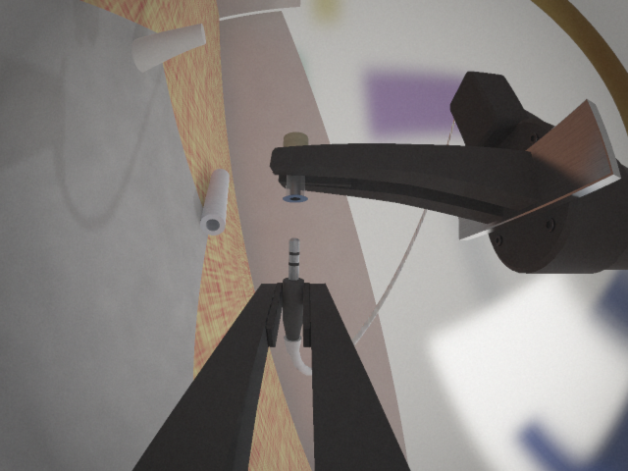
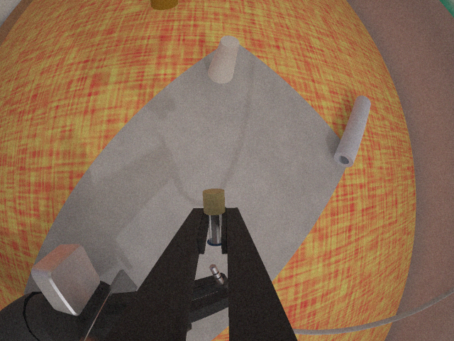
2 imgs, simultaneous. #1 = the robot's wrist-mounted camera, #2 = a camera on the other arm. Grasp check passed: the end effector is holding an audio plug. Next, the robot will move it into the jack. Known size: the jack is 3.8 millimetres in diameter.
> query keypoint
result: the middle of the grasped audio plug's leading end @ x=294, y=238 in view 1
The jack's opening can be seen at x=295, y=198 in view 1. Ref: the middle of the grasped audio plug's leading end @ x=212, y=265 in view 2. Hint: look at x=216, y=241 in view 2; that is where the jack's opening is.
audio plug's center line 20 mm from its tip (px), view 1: x=293, y=296
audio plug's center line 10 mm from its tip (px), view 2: x=218, y=278
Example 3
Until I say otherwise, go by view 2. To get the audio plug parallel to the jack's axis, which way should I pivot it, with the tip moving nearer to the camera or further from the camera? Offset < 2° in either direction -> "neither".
further
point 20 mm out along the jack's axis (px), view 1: x=295, y=257
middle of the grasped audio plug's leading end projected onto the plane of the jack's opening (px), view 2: x=210, y=241
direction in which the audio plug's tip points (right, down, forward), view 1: [0.04, -0.99, -0.13]
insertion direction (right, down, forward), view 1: [-0.02, -0.99, 0.16]
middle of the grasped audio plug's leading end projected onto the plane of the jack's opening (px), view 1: x=294, y=196
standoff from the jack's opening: 14.3 mm
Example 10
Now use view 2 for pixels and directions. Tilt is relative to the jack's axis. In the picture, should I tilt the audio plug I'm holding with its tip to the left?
No
